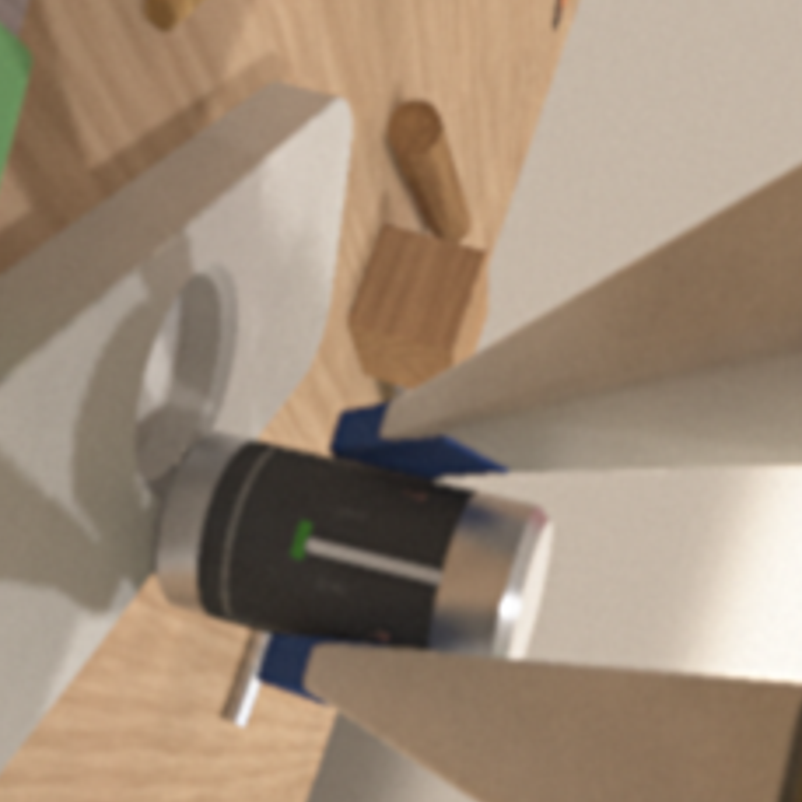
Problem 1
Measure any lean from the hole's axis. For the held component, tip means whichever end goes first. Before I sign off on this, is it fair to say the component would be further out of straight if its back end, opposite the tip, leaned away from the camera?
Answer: No
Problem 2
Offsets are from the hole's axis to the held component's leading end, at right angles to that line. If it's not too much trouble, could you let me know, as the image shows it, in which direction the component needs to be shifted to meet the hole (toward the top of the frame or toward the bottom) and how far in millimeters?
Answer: Toward the top of the frame, 19.5 mm
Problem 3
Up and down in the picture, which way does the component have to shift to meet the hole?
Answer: Up
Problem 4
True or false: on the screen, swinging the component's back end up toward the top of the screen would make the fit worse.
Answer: True
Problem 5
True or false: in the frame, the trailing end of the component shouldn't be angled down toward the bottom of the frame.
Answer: False
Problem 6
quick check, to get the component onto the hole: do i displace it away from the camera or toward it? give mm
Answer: toward the camera, 10.6 mm
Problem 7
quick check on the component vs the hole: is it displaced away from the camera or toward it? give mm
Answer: away from the camera, 10.6 mm
